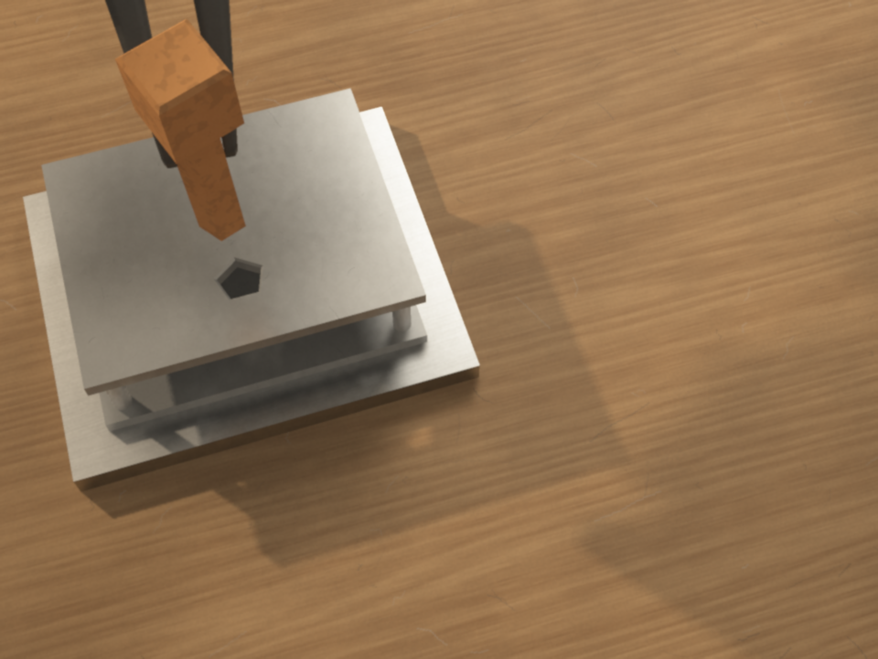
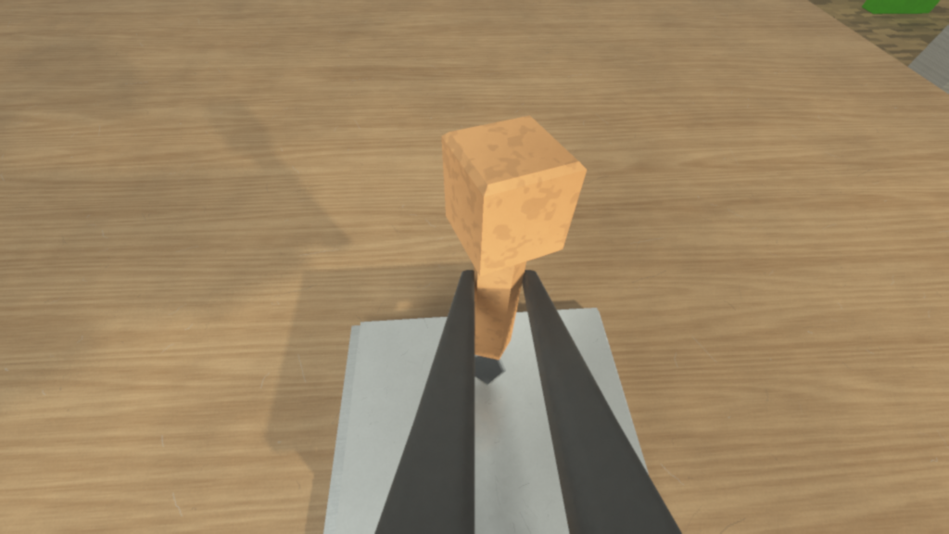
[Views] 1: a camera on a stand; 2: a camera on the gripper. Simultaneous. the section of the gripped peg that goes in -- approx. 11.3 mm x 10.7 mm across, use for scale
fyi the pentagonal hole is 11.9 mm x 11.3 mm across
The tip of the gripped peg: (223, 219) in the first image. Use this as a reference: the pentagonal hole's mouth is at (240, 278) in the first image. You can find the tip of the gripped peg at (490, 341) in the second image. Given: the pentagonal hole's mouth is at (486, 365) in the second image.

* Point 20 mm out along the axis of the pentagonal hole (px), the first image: (227, 235)
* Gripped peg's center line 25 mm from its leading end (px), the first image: (204, 163)
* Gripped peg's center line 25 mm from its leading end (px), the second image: (495, 289)
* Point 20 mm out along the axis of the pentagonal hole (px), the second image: (488, 342)
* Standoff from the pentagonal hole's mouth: 24.2 mm
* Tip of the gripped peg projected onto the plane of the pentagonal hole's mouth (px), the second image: (486, 370)
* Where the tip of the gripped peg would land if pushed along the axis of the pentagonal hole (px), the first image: (238, 273)

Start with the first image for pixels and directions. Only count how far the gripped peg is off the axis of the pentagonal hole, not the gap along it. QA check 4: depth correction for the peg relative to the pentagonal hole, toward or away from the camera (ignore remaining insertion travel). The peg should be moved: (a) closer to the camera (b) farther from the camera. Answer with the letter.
a

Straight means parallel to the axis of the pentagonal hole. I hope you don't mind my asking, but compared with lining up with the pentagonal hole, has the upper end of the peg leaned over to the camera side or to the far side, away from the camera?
Camera side

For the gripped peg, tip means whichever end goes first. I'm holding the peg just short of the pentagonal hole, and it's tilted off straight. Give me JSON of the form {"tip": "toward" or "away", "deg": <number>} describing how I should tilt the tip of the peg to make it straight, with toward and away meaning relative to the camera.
{"tip": "toward", "deg": 5}

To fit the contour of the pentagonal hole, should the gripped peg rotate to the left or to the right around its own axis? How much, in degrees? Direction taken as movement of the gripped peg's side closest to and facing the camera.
19° left

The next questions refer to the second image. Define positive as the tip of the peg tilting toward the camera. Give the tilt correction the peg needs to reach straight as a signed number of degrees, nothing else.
-5

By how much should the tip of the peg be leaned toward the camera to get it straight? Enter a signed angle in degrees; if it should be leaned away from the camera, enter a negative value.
-5°

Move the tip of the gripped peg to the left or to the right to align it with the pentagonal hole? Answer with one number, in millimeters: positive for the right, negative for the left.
-0.4
